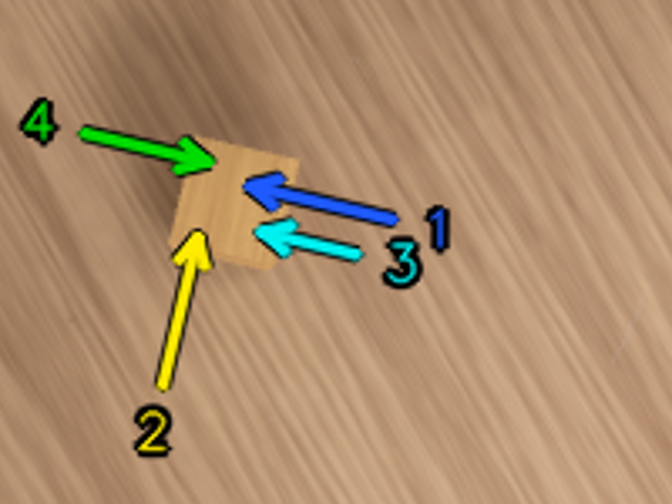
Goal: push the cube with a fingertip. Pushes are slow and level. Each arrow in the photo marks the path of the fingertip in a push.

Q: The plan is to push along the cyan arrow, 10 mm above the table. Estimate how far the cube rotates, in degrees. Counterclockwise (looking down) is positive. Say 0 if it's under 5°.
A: -16
